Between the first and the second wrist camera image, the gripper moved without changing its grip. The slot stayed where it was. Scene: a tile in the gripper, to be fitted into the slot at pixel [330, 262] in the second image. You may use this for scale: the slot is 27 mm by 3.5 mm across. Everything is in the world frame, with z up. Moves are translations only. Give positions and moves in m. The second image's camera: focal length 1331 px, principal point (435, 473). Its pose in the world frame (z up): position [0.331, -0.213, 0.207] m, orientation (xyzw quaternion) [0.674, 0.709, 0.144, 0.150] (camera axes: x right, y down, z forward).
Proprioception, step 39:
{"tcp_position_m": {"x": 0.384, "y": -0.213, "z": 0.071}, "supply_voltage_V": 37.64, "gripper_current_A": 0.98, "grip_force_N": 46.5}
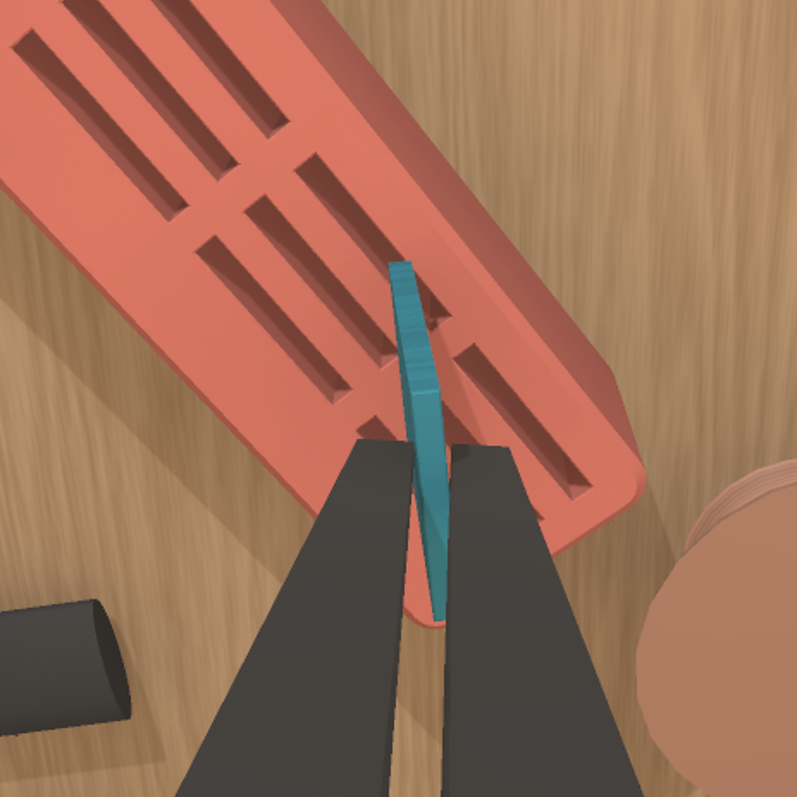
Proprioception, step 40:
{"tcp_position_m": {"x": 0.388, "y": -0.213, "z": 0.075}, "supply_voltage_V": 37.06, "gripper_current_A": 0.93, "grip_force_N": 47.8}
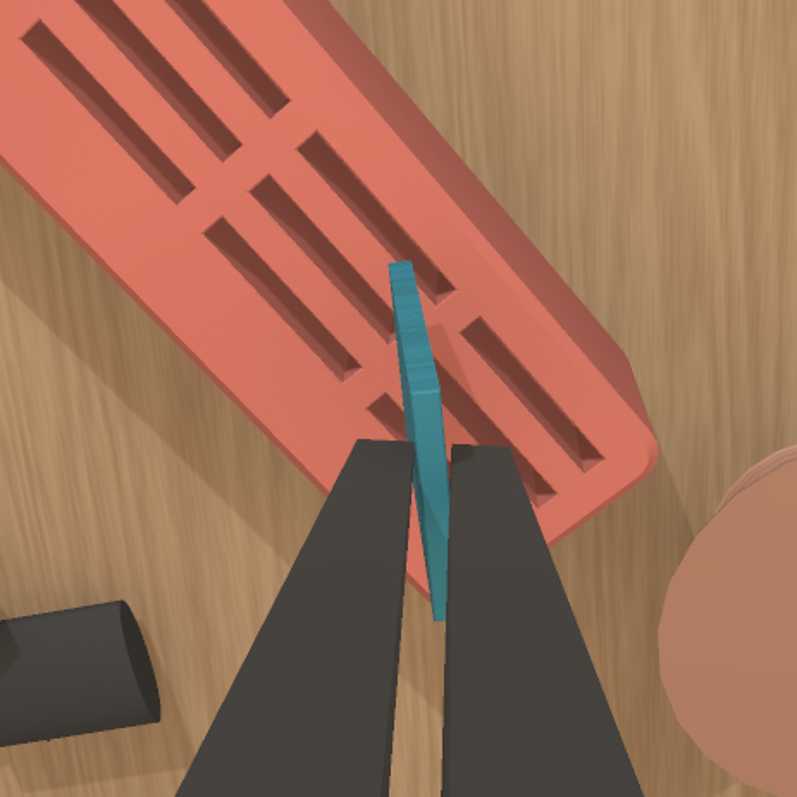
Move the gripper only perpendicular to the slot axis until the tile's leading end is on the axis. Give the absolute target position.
{"x": 0.377, "y": -0.224, "z": 0.075}
